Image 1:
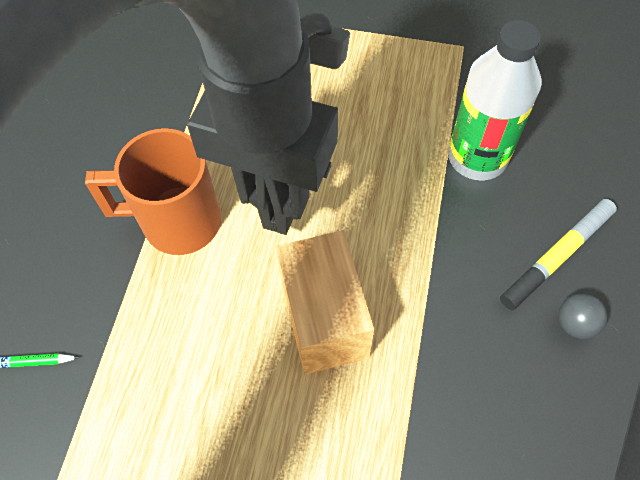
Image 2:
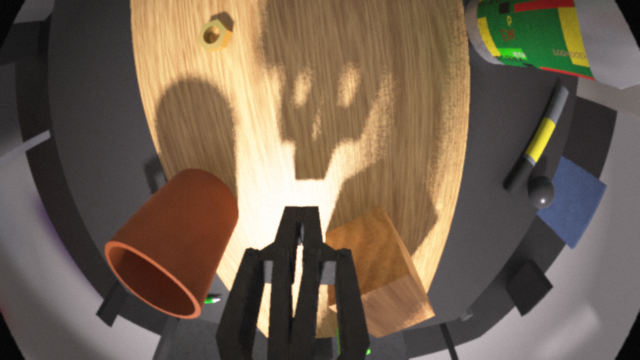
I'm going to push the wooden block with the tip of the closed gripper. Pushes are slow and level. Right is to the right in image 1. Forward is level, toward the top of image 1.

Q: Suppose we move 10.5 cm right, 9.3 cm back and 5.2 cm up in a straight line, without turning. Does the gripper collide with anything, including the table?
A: Yes
